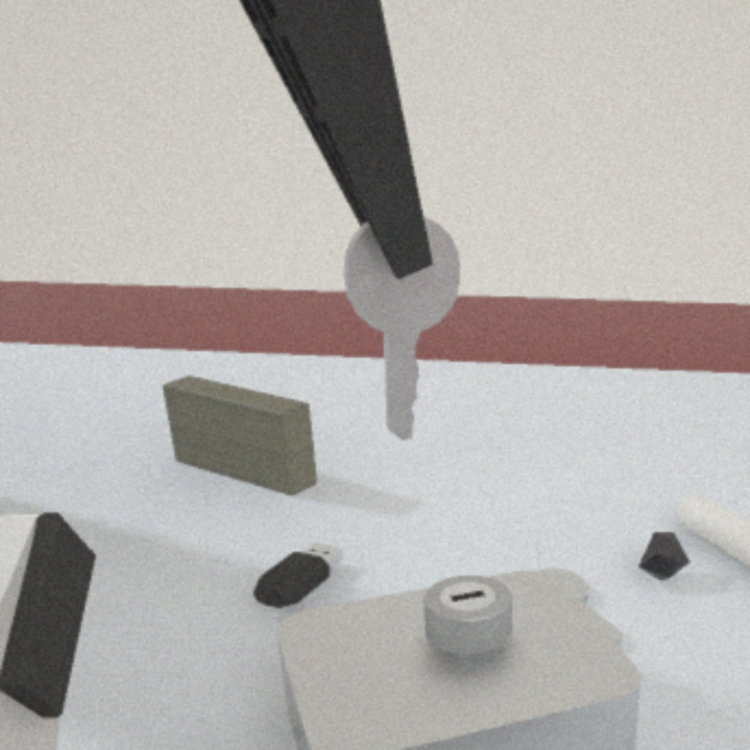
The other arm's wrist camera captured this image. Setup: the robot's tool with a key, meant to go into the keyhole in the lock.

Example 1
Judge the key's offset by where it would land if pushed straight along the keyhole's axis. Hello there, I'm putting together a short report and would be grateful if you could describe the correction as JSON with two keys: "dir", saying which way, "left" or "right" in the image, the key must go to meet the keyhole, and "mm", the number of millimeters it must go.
{"dir": "right", "mm": 14}
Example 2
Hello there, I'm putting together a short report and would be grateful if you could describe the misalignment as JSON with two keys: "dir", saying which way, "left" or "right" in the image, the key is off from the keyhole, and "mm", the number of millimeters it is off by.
{"dir": "left", "mm": 14}
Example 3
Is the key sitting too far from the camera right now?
No
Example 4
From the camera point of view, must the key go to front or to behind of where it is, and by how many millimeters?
To behind, 4 mm
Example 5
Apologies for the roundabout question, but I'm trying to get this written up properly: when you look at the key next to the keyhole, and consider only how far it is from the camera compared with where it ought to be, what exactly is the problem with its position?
It's too close to the camera
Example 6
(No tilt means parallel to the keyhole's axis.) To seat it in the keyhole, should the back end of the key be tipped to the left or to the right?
left
